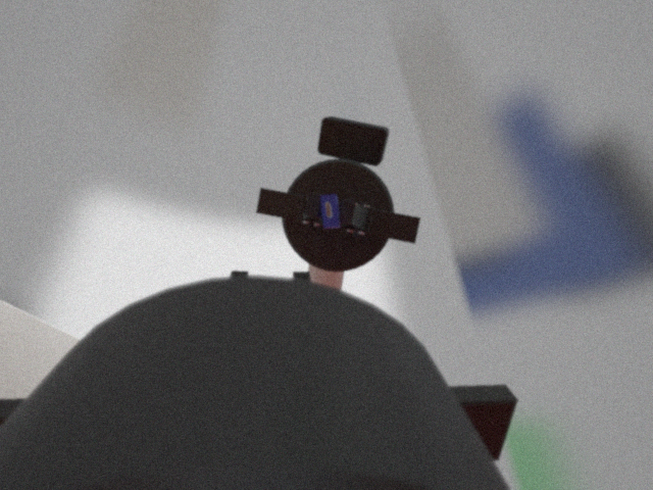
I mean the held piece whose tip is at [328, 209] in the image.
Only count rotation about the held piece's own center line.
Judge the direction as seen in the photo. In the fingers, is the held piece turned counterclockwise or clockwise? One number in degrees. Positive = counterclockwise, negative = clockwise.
+17
